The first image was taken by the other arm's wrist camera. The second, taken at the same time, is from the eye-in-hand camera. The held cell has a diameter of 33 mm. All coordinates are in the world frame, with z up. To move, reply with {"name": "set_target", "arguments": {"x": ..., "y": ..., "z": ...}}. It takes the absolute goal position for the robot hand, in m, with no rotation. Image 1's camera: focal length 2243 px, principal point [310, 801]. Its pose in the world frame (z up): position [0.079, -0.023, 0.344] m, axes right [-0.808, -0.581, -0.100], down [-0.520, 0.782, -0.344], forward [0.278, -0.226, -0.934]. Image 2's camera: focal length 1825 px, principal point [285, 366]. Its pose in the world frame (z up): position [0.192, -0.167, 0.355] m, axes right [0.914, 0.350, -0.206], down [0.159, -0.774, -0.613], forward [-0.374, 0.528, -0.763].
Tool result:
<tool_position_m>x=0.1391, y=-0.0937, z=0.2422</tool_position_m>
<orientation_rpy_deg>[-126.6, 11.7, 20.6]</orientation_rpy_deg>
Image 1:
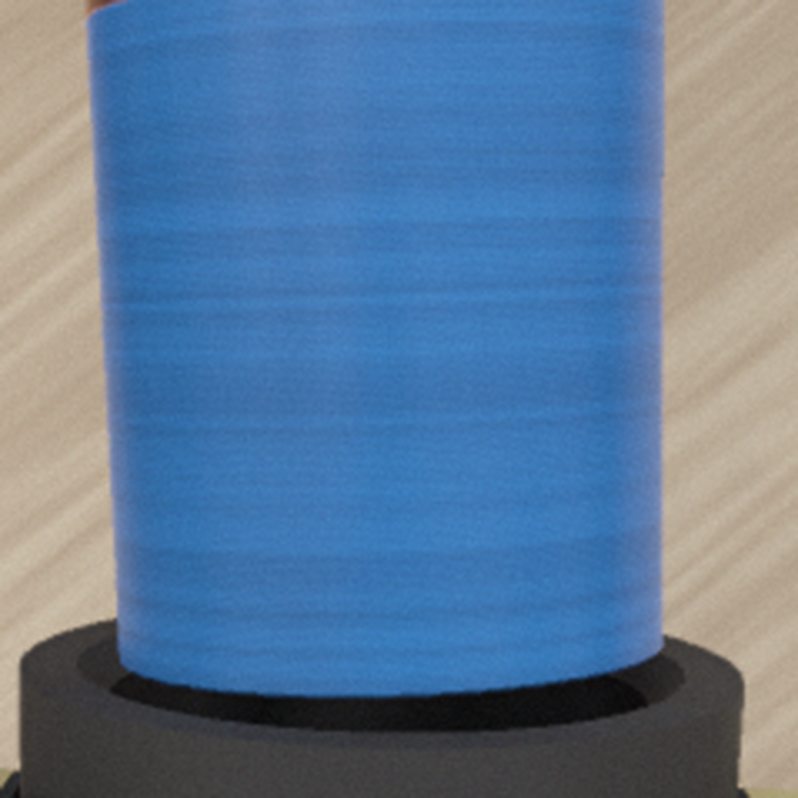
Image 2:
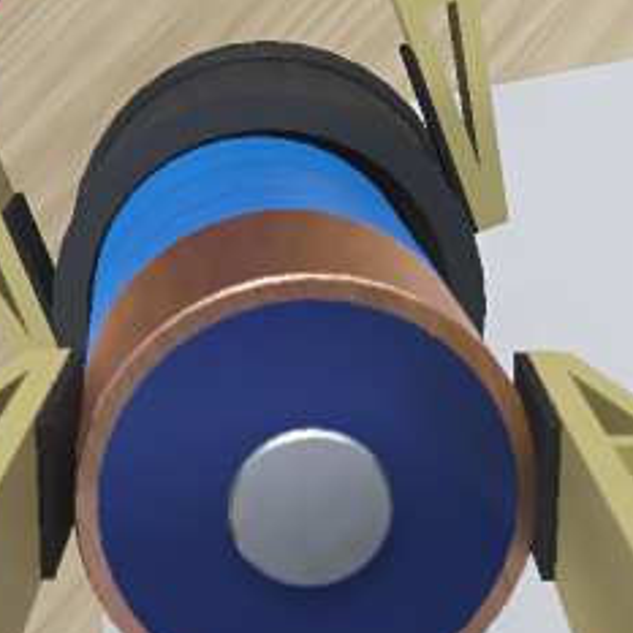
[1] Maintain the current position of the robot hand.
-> {"name": "set_target", "arguments": {"x": 0.1391, "y": -0.0937, "z": 0.2422}}

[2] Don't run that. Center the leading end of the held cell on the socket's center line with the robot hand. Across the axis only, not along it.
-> {"name": "set_target", "arguments": {"x": 0.1404, "y": -0.0943, "z": 0.2405}}

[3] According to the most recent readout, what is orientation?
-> [-126.6, 11.7, 20.6]
